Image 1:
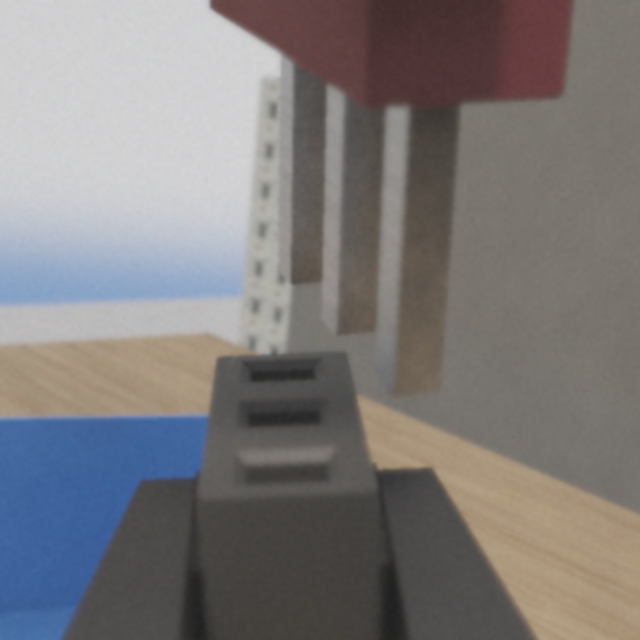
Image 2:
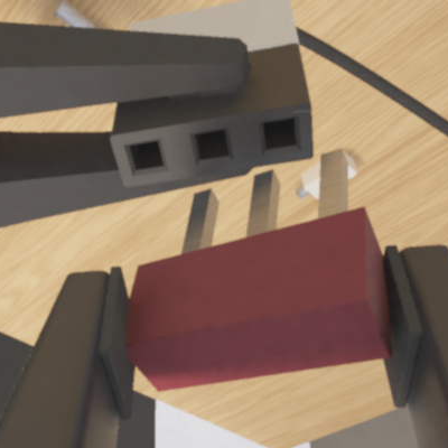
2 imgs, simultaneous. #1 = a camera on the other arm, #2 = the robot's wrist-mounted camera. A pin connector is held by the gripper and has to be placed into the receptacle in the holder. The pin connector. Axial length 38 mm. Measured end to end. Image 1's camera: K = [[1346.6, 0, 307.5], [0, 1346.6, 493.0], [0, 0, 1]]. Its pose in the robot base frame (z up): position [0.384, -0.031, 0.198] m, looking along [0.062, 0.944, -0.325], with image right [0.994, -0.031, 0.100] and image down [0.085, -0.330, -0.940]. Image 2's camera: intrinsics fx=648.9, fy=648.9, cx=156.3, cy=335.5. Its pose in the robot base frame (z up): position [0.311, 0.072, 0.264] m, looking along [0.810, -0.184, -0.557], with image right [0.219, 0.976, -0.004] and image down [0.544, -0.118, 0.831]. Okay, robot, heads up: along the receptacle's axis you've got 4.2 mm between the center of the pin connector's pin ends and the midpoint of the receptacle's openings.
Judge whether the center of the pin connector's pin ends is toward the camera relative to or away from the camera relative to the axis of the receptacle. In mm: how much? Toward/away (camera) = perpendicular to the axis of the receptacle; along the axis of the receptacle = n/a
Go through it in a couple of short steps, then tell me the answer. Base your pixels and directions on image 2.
Image 2: leading end at [267, 179], receptacle at [212, 147]
Image 1: leading end at [350, 325], receptacle at [284, 412]
Let g be the gap along the axis, d the offset away from image 2's camera, and s the offset to the right in image 2
s ≈ 9.4 mm
In image 2 it looks 5.8 mm out along the axis: 0.54 g + 0.84 d - 0.06 s = 5.8
In image 1 it looks 6.6 mm out along the axis: 0.96 g - 0.02 d + 0.29 s = 6.6
Solving: g = 4.1 mm, d = 4.9 mm
=> away, 4.9 mm

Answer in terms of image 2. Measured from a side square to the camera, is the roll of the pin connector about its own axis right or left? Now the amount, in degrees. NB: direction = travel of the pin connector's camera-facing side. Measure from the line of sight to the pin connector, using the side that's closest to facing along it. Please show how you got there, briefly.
Across its leading end, its midline runs from [198, 200] to [345, 156]
Square to the camera, that would run from [190, 173] to [347, 186]
So it's rolled about 27° left
=> left, 27°

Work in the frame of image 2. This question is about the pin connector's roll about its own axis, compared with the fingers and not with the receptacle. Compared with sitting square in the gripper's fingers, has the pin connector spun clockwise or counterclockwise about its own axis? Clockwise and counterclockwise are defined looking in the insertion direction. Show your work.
Across its leading end, its midline runs from [198, 200] to [345, 156]
Square in the fingers, that would run from [190, 179] to [348, 179]
So it's rolled about 21° counterclockwise
=> counterclockwise

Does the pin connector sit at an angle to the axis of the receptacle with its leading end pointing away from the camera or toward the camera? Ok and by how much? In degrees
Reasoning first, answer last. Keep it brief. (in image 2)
Leading end at [267, 179]
30 mm back along its center line: [252, 308]
If it were straight, that would be at [279, 300]
The difference has a component of 8.4 px away from the camera
At about 4.67 px/mm, that's 8.4 / 4.67 = 1.8 mm
Its tail end leans asin(1.8 / 30) = 3° that way, so its leading end points toward the camera
=> toward, 3°

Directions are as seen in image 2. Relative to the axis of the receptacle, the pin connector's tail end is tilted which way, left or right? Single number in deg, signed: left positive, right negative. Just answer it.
+8

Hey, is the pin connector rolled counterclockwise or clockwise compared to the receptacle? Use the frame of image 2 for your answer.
counterclockwise

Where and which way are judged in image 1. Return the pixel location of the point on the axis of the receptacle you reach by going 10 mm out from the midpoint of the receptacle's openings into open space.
[278, 277]

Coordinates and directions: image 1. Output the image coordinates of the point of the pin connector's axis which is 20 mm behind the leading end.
[360, 63]

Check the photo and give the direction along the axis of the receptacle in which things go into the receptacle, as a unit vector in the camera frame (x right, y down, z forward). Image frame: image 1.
[0.04, 0.94, 0.35]

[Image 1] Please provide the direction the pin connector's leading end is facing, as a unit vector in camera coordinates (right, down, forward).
[-0.02, 0.88, 0.47]

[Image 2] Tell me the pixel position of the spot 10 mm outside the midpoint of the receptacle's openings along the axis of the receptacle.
[212, 180]

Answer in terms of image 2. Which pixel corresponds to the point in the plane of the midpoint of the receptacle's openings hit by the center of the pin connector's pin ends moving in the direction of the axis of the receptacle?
[266, 165]

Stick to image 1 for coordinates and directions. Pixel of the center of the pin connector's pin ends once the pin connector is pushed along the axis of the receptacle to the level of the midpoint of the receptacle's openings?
[352, 376]
